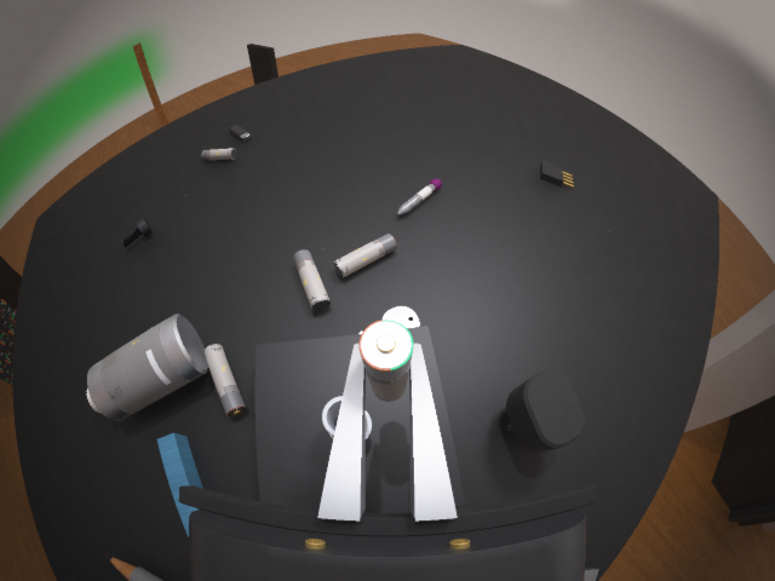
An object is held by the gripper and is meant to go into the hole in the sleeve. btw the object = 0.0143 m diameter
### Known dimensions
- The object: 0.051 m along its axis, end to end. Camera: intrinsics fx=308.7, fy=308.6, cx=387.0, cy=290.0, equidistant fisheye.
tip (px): (388, 384)
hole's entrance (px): (343, 416)
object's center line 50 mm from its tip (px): (386, 344)
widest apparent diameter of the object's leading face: 35 px
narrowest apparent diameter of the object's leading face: 33 px
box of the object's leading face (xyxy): [371, 368, 406, 401]
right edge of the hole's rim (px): (360, 417)
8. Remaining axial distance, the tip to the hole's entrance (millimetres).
Hard to tell when looking along the axis: probably 3 to 18 mm. A side view would settle it.
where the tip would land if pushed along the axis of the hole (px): (388, 393)
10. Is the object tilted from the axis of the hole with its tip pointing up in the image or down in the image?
up
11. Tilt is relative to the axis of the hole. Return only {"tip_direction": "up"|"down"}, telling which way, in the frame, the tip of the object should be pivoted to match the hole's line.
{"tip_direction": "down"}
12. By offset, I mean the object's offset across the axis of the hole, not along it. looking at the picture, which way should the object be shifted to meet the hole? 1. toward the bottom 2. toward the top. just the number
1
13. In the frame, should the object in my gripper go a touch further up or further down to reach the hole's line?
down
